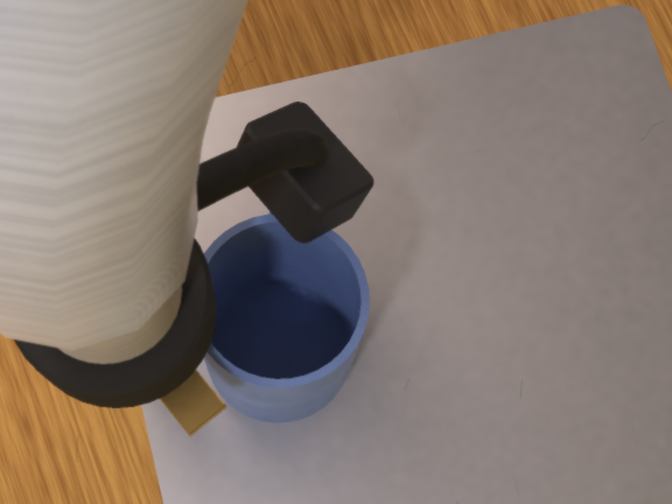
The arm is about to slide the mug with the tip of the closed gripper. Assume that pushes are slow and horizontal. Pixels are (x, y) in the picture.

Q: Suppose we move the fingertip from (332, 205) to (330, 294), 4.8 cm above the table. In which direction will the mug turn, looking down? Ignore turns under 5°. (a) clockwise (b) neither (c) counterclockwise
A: a

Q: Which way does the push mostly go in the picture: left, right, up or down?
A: down
